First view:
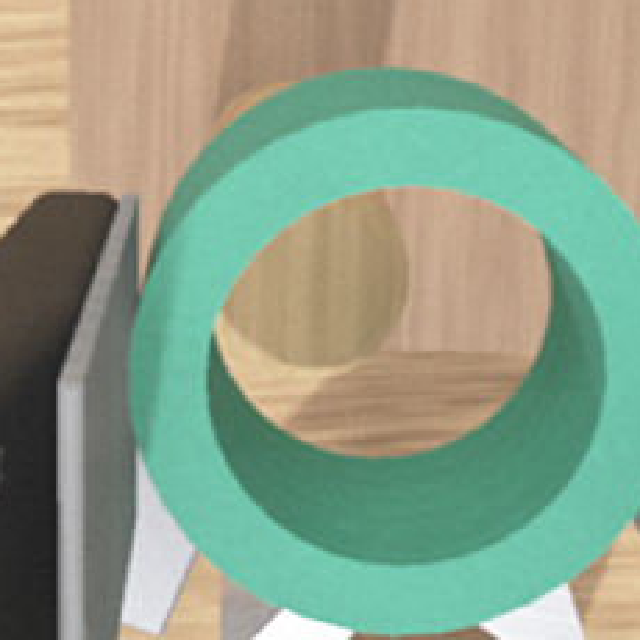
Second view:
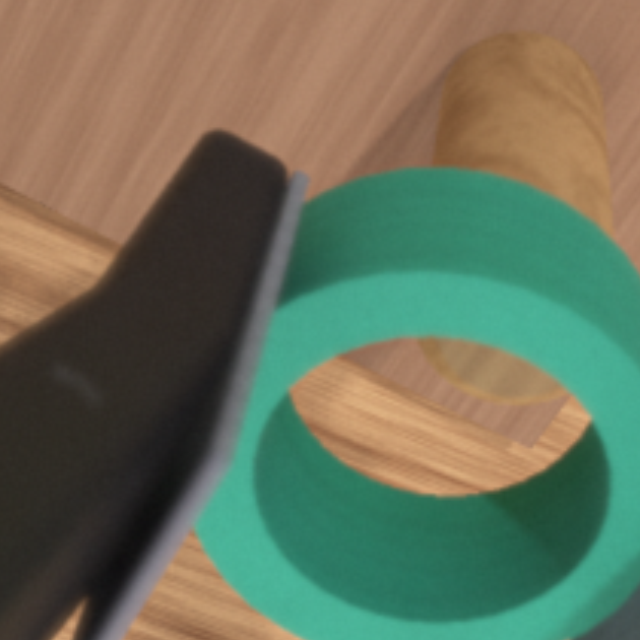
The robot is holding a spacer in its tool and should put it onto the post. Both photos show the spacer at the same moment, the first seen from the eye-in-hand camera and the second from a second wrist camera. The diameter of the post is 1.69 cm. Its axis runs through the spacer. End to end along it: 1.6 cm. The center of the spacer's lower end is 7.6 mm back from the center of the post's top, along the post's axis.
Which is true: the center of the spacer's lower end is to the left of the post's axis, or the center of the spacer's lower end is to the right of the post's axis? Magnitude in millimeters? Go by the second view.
Left, 5.3 mm
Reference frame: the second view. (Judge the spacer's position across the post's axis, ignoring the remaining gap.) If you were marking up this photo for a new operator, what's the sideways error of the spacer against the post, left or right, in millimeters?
Left, 5.3 mm
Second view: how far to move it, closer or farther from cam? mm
farther, 0.9 mm
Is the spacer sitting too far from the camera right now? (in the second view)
No
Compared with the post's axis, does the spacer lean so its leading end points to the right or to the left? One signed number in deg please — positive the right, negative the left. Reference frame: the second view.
0
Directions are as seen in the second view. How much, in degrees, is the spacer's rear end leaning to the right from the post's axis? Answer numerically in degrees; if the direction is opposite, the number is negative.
0
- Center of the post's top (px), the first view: (303, 286)
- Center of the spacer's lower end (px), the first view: (380, 298)
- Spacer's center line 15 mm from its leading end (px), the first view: (405, 377)
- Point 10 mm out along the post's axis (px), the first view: (309, 331)
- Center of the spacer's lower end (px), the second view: (445, 367)
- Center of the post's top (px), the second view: (516, 331)
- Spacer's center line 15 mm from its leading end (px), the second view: (434, 482)
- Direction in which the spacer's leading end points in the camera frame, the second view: [-0.08, -0.56, 0.83]
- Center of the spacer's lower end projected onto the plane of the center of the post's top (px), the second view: (450, 317)
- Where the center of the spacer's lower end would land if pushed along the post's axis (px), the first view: (371, 267)
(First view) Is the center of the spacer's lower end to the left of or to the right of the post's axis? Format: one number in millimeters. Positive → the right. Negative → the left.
5.4
